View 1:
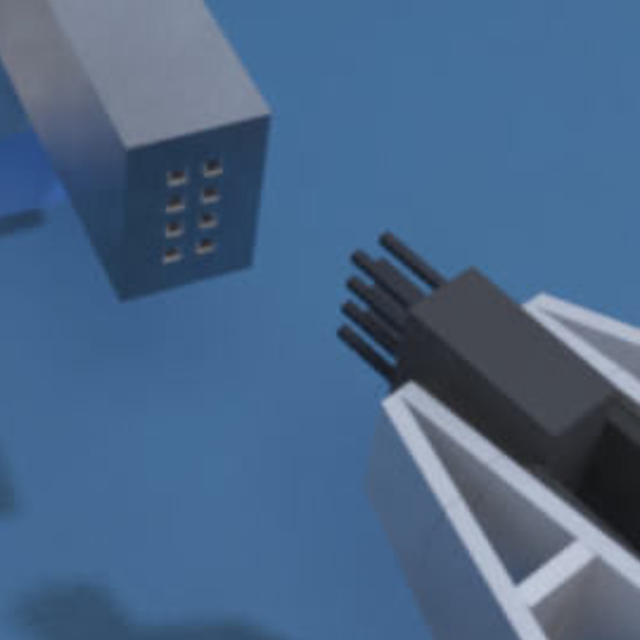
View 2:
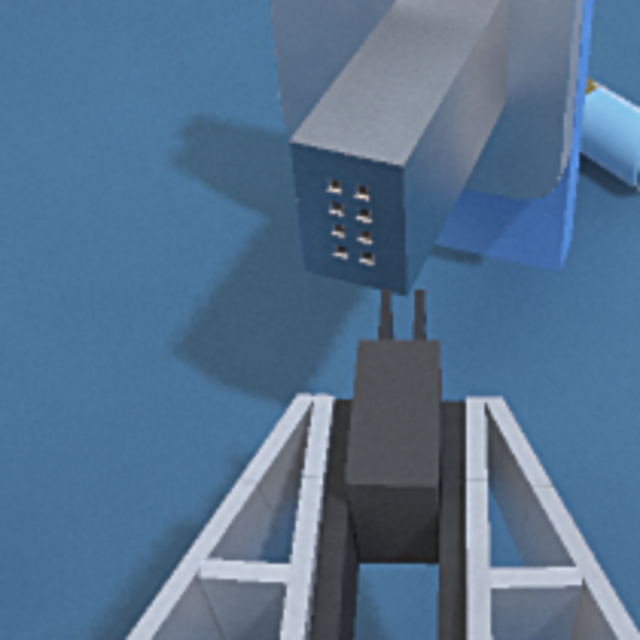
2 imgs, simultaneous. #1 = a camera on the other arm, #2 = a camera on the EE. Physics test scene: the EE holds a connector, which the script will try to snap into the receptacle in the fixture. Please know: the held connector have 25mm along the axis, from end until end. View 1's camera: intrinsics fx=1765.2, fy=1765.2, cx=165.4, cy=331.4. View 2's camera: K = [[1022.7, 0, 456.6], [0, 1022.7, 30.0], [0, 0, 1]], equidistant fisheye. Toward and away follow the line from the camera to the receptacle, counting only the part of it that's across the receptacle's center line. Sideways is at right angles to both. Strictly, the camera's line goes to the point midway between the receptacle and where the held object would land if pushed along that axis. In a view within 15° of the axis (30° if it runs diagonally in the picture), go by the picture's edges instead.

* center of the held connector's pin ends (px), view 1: [361, 284]
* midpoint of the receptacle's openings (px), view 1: [193, 211]
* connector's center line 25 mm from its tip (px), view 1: [563, 460]
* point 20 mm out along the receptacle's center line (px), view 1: [279, 369]
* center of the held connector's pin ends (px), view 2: [405, 326]
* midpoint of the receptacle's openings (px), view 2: [350, 222]
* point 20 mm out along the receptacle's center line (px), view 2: [278, 339]
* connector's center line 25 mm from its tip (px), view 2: [395, 523]
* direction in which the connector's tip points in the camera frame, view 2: [0.00, -0.52, 0.85]
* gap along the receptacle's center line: 12.7 mm
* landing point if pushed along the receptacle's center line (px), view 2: [442, 250]
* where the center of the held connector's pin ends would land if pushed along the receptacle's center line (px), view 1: [304, 189]
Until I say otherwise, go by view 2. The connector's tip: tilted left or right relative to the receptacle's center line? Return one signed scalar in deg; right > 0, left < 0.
-17
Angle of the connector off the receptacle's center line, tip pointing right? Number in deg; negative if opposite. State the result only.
-17
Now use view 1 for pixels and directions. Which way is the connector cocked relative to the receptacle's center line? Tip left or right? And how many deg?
left, 16°
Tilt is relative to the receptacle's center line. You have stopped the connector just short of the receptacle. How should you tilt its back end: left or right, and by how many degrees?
Left, 16°
